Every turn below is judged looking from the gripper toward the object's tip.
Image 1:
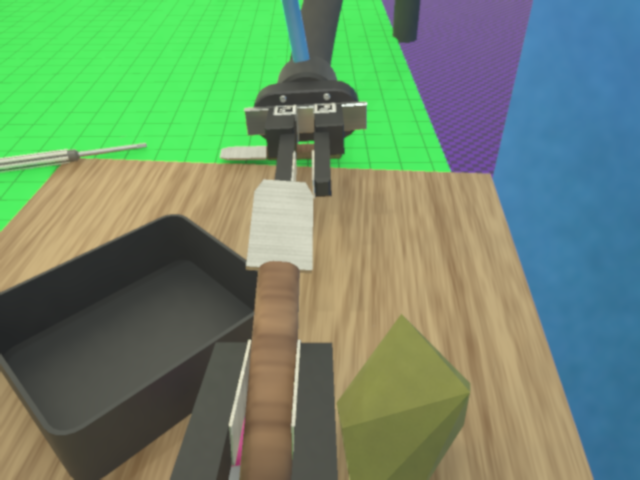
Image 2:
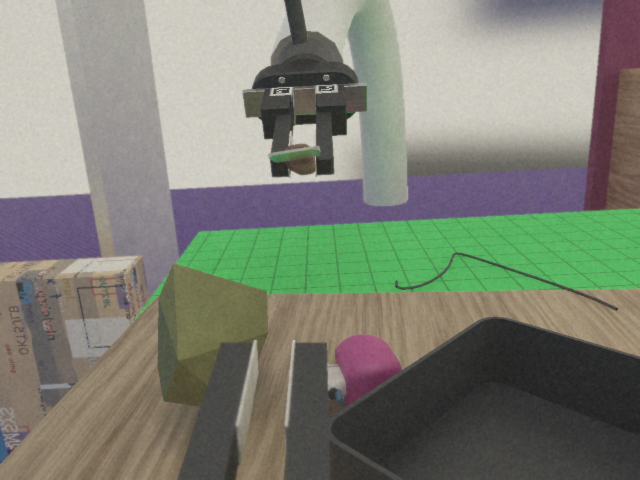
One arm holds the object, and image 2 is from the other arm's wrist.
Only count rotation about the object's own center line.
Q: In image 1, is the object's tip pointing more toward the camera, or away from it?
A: Away
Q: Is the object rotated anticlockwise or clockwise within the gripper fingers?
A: Clockwise
